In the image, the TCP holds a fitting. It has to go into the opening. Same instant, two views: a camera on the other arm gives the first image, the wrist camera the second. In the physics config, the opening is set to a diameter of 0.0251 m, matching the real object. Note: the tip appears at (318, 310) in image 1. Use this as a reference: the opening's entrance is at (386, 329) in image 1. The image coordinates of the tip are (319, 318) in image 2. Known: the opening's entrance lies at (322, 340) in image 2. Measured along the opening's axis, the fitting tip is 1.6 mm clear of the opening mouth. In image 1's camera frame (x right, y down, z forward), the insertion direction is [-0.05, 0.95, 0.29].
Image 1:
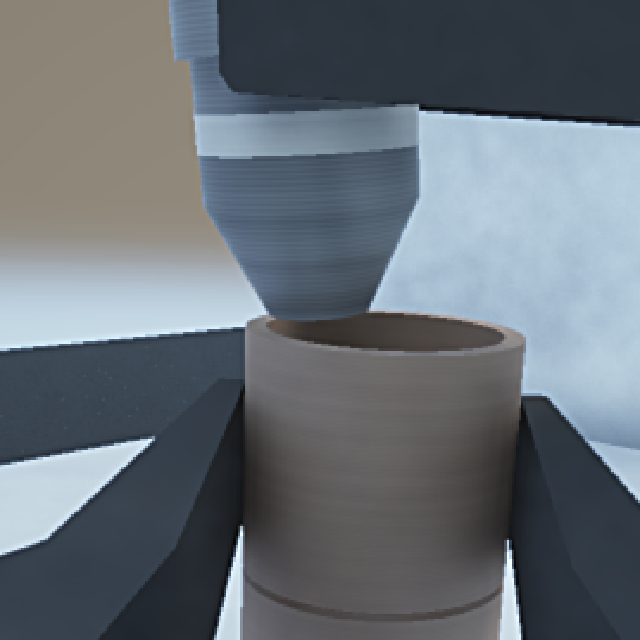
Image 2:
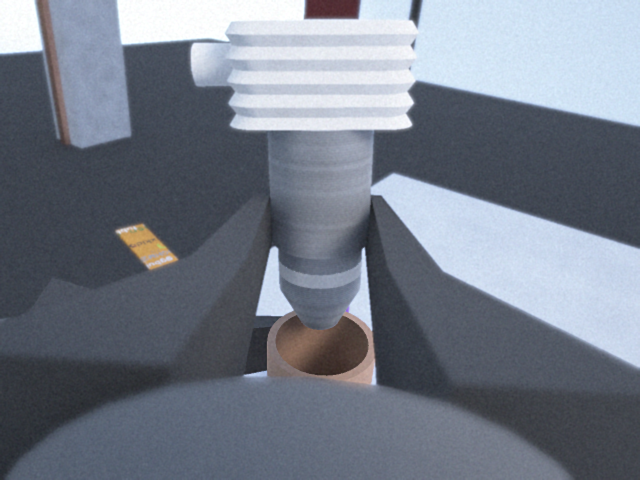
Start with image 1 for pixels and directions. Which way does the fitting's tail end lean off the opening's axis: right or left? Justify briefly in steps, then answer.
Tip at (318, 310)
10 mm back along its center line: (312, 213)
If it were straight, that would be at (322, 213)
The difference has a component of 9.3 px left
At about 9.82 px/mm, that's 9.3 / 9.82 = 0.9 mm
Its tail end leans asin(0.9 / 10) = 5° that way, so its tip points right
Answer: Left
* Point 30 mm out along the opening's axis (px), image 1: (402, 24)
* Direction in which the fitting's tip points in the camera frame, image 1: [0.05, 0.94, 0.34]
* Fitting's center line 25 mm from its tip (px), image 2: (320, 237)
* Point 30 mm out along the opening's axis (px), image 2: (329, 245)
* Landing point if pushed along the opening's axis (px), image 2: (319, 323)
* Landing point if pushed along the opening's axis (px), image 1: (318, 326)
